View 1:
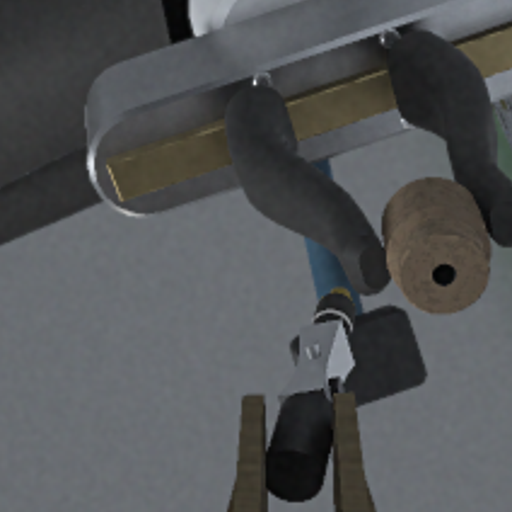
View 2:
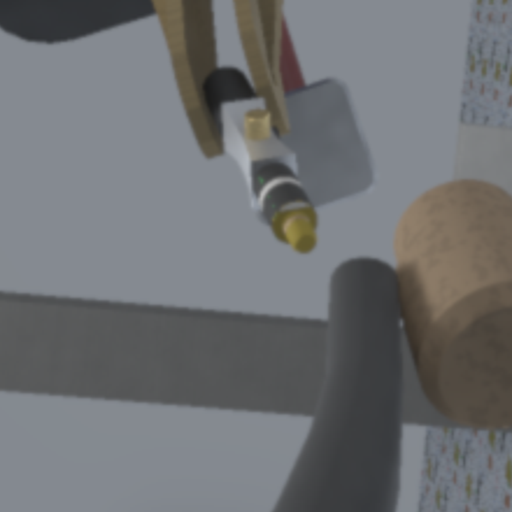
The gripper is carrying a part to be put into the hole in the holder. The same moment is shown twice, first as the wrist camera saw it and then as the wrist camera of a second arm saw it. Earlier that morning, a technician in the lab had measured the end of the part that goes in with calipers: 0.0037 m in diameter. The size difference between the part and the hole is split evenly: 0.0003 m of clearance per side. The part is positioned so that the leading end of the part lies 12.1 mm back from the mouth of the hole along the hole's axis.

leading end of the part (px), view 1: [340, 294]
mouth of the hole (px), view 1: [444, 274]
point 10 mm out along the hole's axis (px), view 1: [450, 300]
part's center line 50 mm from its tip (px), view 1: [295, 464]
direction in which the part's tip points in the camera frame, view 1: [0.14, -0.47, 0.87]
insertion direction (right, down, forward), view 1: [-0.02, -0.47, 0.88]
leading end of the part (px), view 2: [306, 244]
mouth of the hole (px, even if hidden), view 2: [458, 235]
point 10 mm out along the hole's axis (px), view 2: [441, 192]
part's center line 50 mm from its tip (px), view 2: [229, 94]
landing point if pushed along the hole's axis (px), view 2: [316, 300]
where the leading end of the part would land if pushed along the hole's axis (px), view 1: [337, 263]
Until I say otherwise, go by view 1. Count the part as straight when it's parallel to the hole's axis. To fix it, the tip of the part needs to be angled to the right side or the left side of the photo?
It needs to be angled to the left side.
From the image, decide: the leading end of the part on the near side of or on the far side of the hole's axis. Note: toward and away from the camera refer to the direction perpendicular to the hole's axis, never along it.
near side
